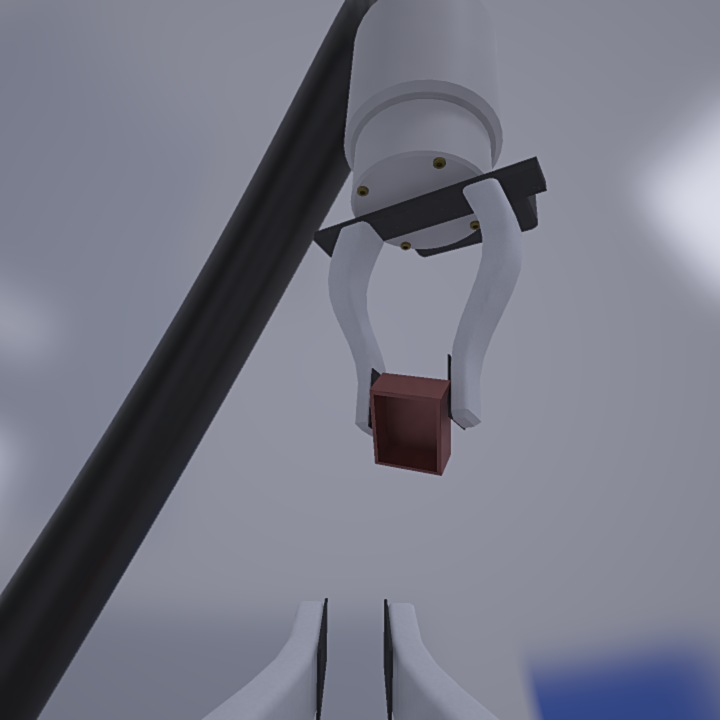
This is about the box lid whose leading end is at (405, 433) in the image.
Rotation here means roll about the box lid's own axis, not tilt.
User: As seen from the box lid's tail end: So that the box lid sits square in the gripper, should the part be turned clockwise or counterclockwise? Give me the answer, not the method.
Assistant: clockwise

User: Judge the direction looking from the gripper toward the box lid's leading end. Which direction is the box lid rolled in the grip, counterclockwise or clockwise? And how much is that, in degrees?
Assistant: 17° counterclockwise

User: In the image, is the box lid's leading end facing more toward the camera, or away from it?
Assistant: toward
